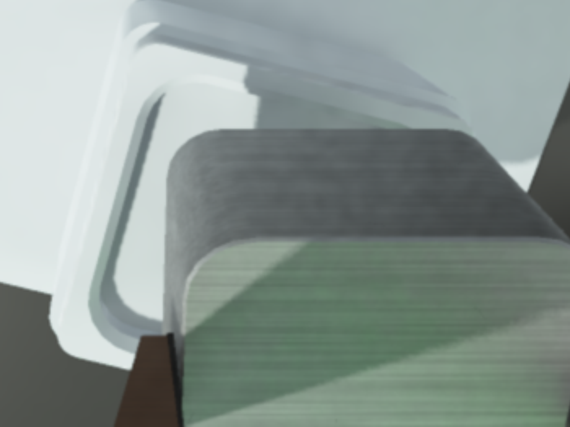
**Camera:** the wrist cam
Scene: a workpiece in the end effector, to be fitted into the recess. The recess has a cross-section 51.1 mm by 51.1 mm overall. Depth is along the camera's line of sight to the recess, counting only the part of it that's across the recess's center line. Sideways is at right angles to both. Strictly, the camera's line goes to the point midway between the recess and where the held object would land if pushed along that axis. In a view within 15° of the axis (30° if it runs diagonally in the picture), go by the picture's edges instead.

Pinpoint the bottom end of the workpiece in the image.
(318, 267)

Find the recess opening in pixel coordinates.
(260, 242)

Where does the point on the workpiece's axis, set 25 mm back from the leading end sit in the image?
(364, 380)

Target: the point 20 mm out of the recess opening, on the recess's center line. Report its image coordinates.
(282, 299)

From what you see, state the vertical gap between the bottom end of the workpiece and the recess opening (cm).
1.50 cm

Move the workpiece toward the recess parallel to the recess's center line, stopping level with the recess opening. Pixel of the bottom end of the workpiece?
(299, 227)

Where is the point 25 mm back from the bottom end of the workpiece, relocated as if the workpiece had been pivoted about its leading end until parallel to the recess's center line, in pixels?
(363, 358)

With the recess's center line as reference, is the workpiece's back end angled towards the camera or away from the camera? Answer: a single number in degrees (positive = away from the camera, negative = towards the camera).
7

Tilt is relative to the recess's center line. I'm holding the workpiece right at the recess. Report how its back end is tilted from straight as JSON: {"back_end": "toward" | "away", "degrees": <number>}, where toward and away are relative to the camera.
{"back_end": "away", "degrees": 7}

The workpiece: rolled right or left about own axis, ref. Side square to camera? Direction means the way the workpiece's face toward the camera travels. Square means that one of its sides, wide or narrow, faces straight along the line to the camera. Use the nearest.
right

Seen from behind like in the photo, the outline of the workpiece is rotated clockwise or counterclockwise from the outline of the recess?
counterclockwise

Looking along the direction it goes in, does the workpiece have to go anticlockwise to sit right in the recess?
No

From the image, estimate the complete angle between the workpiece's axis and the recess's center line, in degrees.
8°
